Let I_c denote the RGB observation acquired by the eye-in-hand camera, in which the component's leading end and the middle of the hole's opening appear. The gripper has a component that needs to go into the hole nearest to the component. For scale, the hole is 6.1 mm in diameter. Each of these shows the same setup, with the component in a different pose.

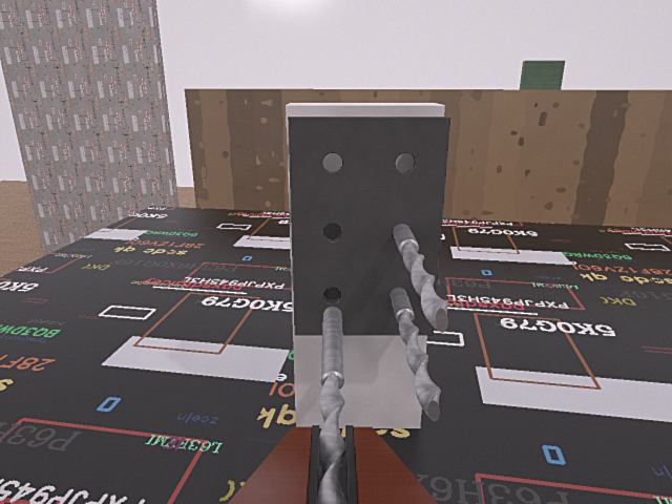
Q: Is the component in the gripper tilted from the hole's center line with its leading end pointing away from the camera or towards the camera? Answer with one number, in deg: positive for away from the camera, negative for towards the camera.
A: 0
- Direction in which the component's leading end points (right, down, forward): [0.00, -0.34, 0.94]

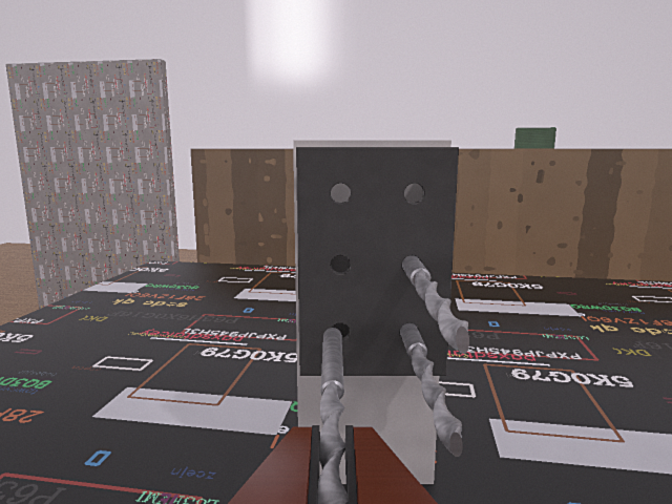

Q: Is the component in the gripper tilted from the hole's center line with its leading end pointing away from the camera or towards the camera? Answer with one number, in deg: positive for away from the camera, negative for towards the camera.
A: 0
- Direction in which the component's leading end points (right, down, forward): [0.00, -0.21, 0.98]

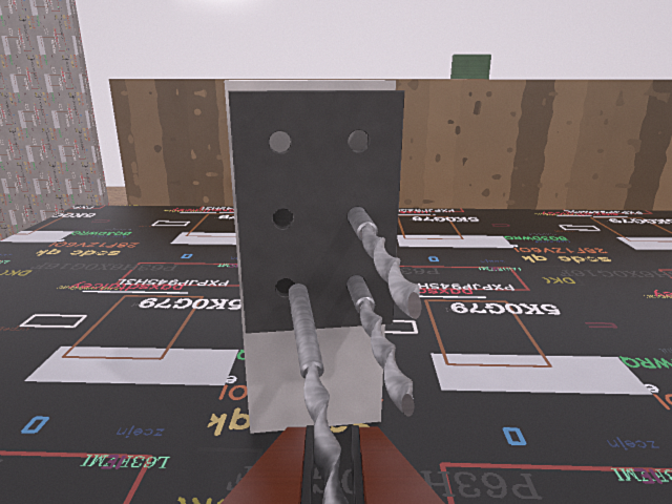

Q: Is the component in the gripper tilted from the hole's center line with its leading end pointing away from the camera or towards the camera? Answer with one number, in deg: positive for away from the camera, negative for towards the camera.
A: -8
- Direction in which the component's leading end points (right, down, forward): [-0.16, -0.48, 0.86]

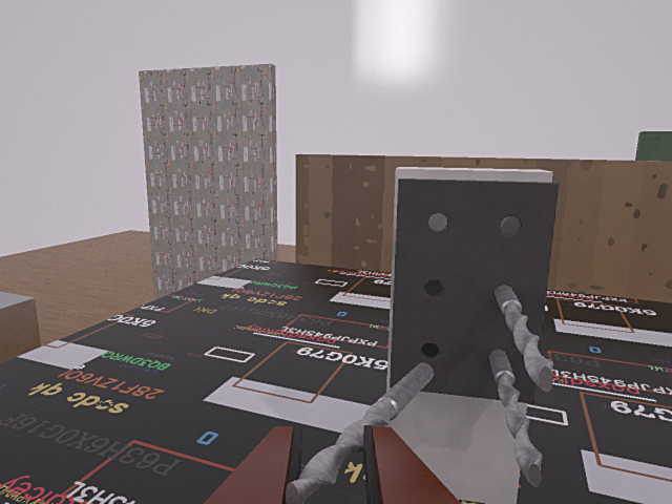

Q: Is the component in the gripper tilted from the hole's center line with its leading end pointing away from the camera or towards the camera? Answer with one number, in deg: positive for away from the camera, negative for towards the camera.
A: 10
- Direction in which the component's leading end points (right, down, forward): [0.43, -0.03, 0.90]

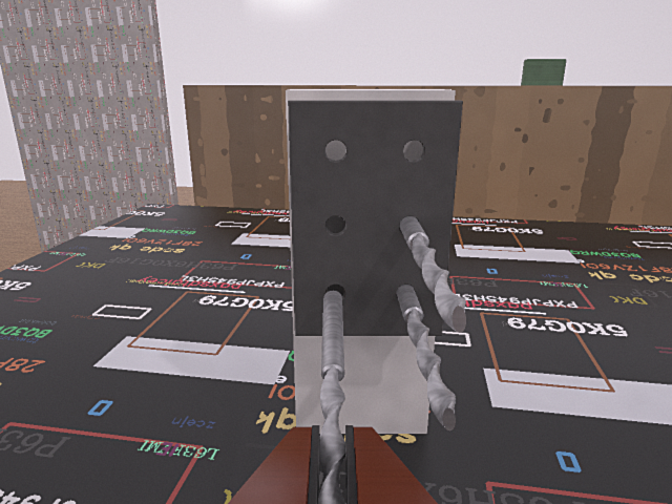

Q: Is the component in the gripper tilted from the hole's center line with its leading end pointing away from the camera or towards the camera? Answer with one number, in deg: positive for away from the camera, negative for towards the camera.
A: -6
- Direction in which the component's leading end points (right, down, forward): [0.00, -0.43, 0.90]

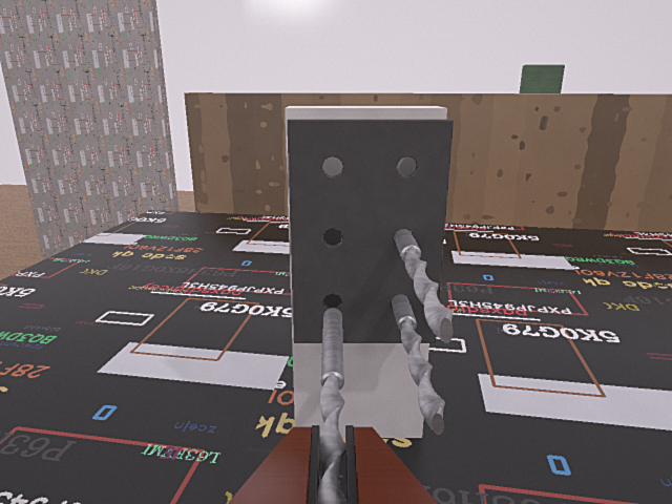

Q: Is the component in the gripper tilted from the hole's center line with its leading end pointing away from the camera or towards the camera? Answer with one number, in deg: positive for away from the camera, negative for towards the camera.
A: 0
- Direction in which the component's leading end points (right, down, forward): [0.00, -0.33, 0.94]

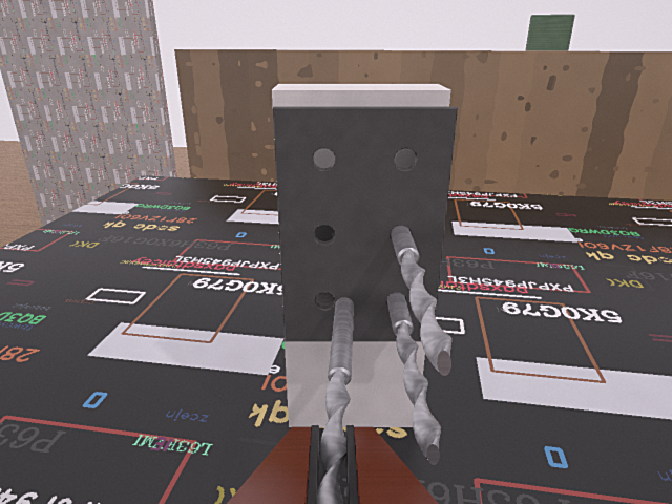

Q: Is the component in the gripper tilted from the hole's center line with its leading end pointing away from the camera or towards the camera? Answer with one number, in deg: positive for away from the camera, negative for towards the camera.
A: 1
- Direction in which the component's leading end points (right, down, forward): [0.06, -0.39, 0.92]

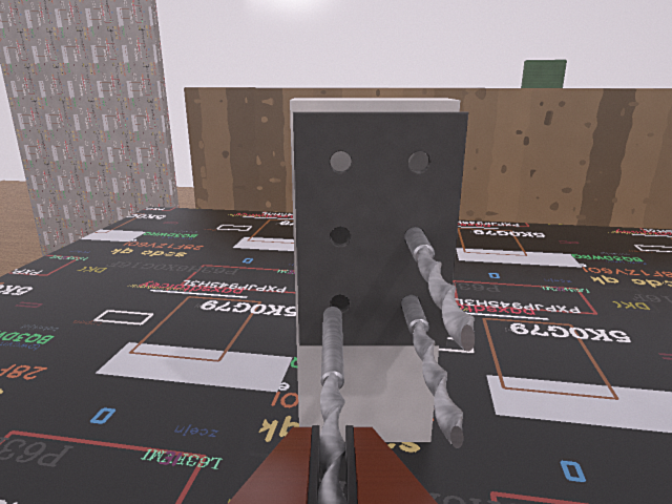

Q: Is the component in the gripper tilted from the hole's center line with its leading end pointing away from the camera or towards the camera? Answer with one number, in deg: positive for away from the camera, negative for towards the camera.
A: 0
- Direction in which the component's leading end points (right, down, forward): [0.00, -0.34, 0.94]
